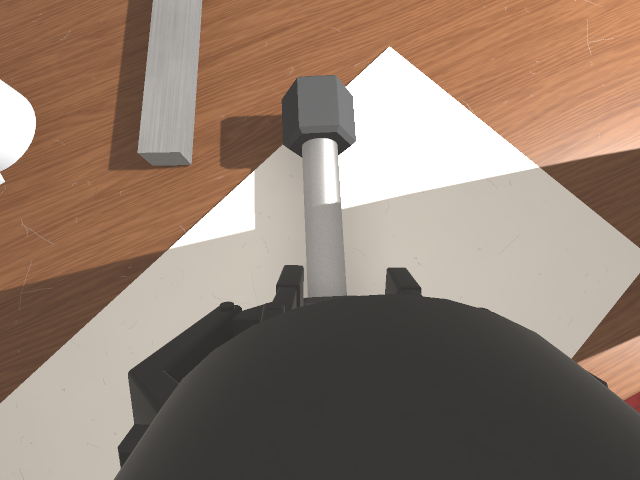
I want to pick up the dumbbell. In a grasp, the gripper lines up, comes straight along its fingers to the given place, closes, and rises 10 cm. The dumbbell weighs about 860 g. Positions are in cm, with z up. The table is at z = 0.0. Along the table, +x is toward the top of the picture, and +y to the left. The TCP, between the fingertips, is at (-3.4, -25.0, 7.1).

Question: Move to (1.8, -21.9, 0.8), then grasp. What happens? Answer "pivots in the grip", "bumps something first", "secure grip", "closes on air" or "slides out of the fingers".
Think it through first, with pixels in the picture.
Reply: Open fingertips: (265, 216) and (320, 217)
Their height above the table: 0.8 cm
Way in: a finger hits the dumbbell at (324, 242).
Answer: bumps something first
